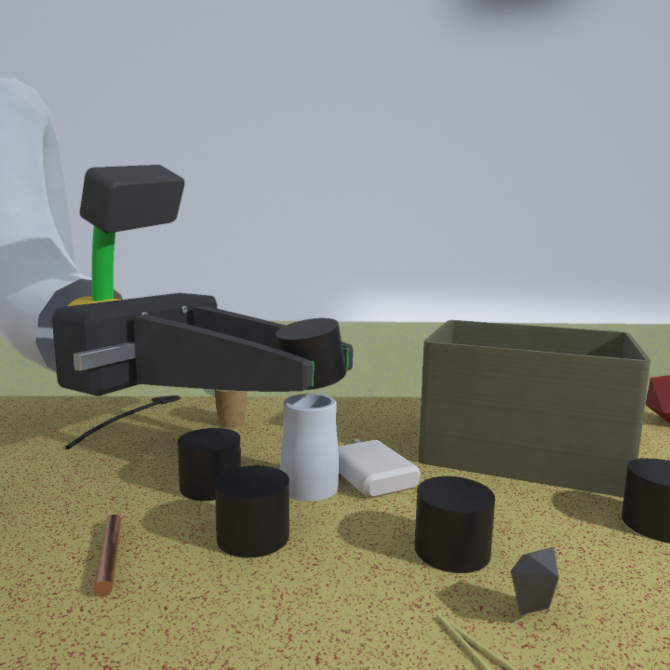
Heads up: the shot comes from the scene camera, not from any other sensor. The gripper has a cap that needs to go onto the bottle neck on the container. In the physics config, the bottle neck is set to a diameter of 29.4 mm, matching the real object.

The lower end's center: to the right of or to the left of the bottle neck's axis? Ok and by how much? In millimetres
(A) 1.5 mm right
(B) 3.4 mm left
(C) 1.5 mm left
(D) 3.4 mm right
D

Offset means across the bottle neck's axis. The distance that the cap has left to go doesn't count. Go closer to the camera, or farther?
Closer.

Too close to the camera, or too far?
Too far.

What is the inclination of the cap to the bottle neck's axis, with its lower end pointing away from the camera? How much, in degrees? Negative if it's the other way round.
7

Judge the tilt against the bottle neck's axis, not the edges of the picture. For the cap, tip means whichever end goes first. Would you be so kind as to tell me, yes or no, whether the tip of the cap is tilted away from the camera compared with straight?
Yes

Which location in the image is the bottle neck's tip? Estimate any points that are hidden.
[309, 401]

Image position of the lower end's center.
[316, 376]

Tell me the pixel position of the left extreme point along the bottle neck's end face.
[284, 401]

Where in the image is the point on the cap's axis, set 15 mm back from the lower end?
[311, 351]

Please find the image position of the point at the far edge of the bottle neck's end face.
[310, 393]

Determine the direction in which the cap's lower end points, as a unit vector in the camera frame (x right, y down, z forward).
[0.16, 0.94, 0.31]

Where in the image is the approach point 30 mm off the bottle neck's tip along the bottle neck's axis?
[310, 348]

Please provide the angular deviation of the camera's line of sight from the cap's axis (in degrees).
68

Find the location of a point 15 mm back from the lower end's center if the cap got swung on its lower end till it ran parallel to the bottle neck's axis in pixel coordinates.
[316, 350]

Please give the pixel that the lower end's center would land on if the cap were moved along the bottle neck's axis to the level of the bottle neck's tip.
[316, 398]
